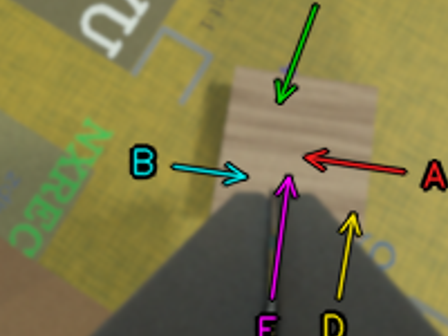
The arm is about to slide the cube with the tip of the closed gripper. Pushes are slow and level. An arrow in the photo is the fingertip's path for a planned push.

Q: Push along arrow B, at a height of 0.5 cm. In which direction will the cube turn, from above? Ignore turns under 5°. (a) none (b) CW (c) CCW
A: c
